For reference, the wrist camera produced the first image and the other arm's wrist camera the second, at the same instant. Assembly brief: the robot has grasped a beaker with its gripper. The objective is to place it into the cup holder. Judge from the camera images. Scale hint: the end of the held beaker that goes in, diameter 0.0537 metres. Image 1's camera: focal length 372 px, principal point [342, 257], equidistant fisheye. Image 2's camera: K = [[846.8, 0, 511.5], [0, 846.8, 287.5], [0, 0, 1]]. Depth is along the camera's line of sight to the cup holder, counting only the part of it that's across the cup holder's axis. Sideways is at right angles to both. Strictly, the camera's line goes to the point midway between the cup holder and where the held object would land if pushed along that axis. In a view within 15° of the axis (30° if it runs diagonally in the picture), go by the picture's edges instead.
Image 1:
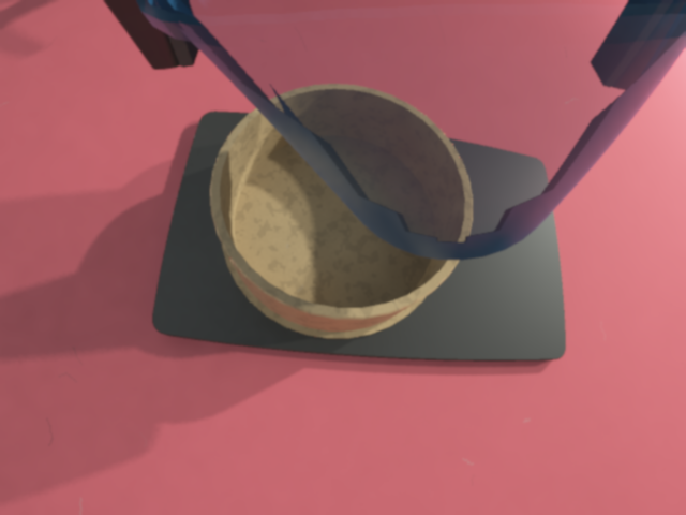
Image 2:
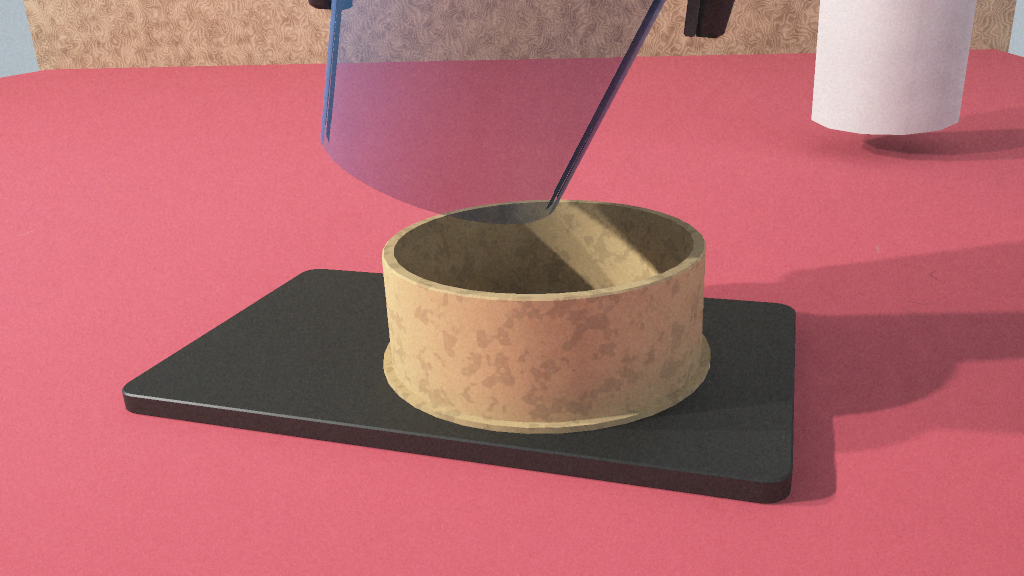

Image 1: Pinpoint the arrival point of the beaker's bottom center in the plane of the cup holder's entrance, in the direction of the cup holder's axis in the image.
[427, 185]
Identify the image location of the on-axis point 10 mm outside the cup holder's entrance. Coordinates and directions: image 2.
[541, 196]
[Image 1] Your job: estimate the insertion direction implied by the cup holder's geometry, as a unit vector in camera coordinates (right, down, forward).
[-0.12, 0.30, 0.95]
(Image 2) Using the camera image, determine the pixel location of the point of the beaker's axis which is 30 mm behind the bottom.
[481, 31]
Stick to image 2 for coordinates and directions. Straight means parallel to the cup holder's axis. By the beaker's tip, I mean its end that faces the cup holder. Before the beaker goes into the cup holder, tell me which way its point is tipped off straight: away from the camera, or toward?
Away
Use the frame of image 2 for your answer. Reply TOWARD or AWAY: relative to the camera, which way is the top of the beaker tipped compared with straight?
TOWARD
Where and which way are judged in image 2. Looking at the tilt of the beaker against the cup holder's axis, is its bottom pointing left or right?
left
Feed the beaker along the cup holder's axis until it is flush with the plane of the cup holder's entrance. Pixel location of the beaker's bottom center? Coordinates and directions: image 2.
[447, 237]
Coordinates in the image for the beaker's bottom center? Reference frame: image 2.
[442, 164]
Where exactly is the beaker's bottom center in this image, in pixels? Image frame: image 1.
[449, 151]
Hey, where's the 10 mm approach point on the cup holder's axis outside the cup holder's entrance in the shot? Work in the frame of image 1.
[352, 160]
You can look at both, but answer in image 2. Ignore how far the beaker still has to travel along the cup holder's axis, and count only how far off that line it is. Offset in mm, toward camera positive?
-5.3 mm
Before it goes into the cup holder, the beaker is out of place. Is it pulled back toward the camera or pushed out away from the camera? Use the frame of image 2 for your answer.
Pushed out
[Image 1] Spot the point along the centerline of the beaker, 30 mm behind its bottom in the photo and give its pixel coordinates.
[445, 51]
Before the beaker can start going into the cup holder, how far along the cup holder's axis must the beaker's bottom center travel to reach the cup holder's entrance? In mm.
17.0 mm
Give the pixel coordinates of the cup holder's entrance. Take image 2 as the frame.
[542, 240]
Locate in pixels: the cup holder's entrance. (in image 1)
[346, 181]
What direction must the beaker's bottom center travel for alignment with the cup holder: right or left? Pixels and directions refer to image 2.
right
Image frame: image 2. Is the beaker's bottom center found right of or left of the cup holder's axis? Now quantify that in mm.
left, 21.4 mm
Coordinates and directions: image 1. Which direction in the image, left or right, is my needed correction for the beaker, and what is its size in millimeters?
Left, 19.8 mm
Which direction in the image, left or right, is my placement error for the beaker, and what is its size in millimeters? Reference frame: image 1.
Right, 19.8 mm
